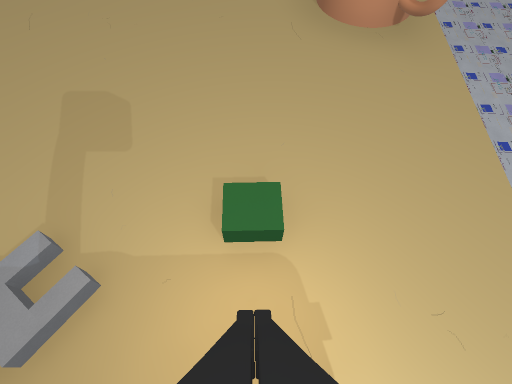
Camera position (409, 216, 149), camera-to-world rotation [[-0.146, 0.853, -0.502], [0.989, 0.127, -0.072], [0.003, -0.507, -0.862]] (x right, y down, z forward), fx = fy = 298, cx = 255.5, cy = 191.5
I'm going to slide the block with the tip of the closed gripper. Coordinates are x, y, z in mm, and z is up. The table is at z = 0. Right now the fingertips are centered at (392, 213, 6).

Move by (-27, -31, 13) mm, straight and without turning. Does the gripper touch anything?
No

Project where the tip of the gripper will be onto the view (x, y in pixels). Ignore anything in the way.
(196, 244)
